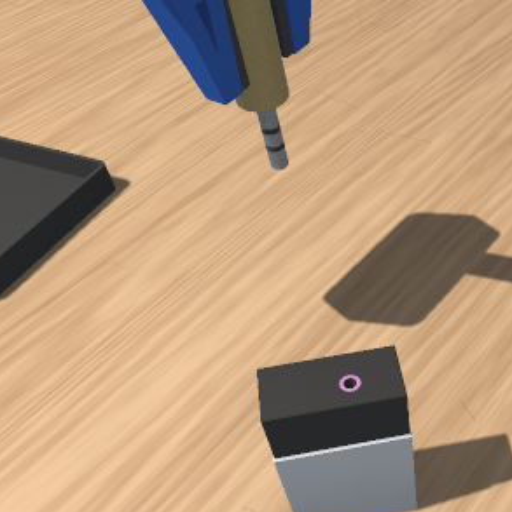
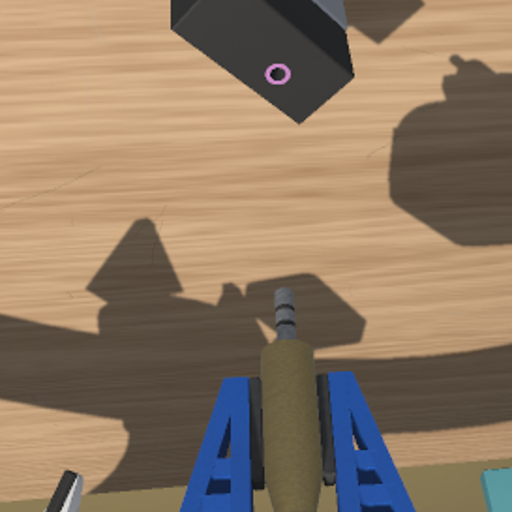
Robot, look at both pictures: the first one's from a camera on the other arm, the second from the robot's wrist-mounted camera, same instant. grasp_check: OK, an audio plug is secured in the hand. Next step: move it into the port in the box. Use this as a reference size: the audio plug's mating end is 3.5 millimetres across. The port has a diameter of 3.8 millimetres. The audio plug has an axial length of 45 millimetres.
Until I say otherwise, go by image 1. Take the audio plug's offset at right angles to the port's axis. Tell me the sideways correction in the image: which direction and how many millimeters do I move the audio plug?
Right, 5.9 mm
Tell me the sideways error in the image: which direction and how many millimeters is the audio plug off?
Left, 5.9 mm
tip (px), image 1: [280, 166]
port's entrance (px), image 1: [350, 383]
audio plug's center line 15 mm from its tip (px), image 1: [261, 91]
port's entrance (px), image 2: [277, 74]
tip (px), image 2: [283, 291]
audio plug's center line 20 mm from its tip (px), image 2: [288, 383]
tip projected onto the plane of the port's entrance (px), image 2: [260, 58]
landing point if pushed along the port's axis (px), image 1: [328, 385]
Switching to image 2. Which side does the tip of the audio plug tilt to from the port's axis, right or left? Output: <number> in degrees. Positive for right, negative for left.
2
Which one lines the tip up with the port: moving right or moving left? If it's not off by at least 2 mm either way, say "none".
right
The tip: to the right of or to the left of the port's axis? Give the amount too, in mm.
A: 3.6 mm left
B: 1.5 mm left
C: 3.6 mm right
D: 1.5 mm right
A
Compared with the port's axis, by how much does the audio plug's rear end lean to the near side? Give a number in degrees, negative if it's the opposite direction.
0
